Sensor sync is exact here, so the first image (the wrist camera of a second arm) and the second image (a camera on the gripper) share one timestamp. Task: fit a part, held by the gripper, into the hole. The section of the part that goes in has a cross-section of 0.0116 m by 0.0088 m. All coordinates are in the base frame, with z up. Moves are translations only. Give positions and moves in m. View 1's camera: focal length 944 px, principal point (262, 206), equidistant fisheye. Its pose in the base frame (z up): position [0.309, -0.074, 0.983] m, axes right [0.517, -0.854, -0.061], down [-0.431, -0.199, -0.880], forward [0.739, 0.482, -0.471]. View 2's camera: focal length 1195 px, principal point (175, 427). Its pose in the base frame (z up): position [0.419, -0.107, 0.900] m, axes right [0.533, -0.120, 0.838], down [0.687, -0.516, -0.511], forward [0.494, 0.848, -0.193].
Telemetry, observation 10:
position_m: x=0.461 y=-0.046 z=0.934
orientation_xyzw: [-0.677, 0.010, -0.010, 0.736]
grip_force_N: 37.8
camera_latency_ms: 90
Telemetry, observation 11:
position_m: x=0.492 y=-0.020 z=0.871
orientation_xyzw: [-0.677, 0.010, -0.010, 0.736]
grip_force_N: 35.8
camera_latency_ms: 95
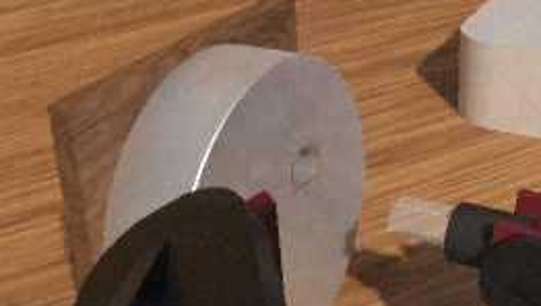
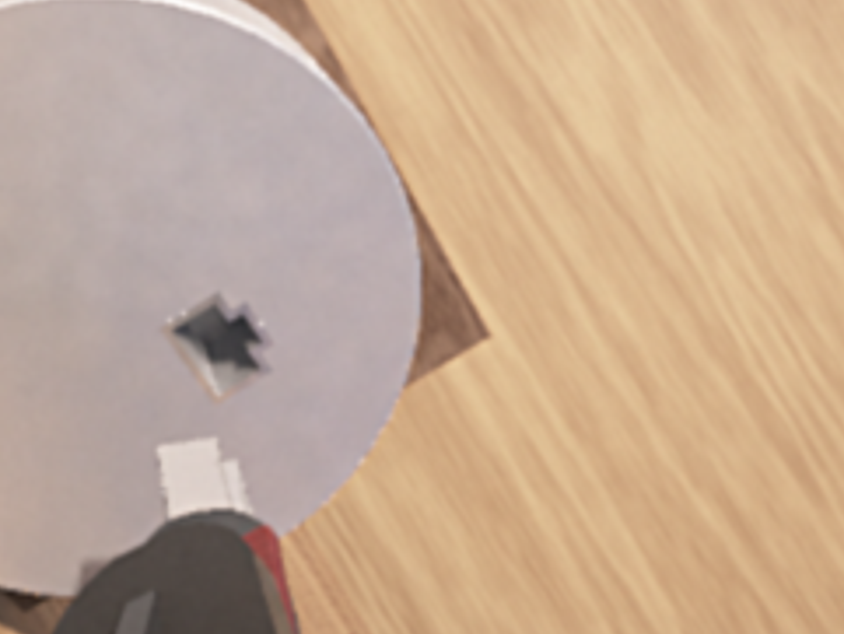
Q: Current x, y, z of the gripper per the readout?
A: x=0.492 y=-0.020 z=0.871
